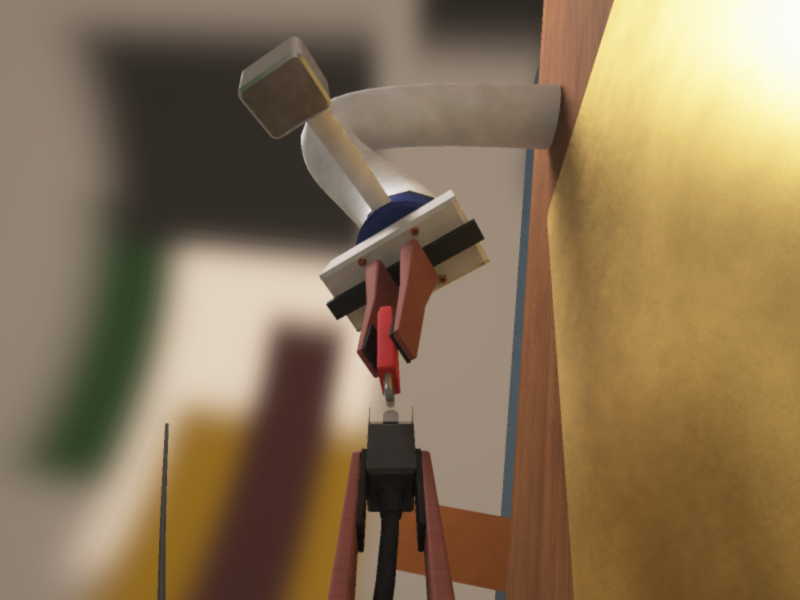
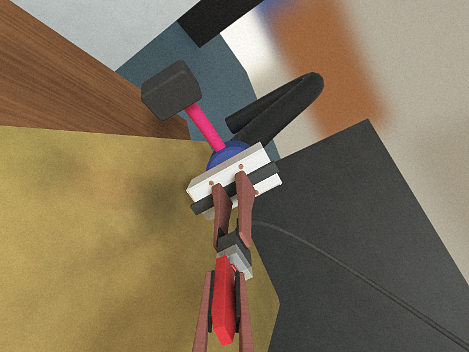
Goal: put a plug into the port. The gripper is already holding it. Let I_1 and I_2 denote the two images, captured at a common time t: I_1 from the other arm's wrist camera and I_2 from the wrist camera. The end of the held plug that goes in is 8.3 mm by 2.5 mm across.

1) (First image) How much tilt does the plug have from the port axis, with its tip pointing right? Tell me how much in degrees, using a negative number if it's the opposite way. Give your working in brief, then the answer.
Tip at [389, 398]
30 mm back along its center line: [387, 337]
If it were straight, that would be at [389, 337]
The difference has a component of 1.6 px left
At about 2.77 px/mm, that's 1.6 / 2.77 = 0.6 mm
Its tail end leans asin(0.6 / 30) = 1° that way, so its tip points right
Answer: 1
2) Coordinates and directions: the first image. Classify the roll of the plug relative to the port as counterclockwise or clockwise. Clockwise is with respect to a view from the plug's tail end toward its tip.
clockwise
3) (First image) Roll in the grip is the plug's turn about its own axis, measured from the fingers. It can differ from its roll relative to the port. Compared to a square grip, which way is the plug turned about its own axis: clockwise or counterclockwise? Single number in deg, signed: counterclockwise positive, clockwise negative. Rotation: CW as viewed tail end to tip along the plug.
23
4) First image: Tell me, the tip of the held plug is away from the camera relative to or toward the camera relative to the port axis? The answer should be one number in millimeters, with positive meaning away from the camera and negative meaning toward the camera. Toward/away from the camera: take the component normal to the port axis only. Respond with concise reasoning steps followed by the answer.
The first image: tip at [389, 398], port at [390, 421]
The second image: tip at [225, 256], port at [234, 270]
Let g be the gap along the axis, d the offset away from the first image's camera, and s the offset to the right in the first image
s ≈ -0.4 mm
In the first image it looks 6.8 mm out along the axis: 0.75 g - 0.66 d = 6.8
In the second image it looks -6.7 mm out along the axis: 0.65 g + 0.66 d + 0.38 s = -6.7
Solving: g = 0.2 mm, d = -10.1 mm
Answer: -10.1
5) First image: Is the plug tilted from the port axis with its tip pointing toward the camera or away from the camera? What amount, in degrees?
0 degrees
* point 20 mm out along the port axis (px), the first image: [390, 377]
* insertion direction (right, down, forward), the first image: [0.02, 0.53, -0.85]
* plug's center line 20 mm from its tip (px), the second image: [224, 284]
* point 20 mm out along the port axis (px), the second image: [234, 300]
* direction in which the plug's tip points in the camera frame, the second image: [-0.01, -0.32, 0.95]
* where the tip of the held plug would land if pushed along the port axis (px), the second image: [225, 256]
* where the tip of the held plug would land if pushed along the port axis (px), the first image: [389, 398]
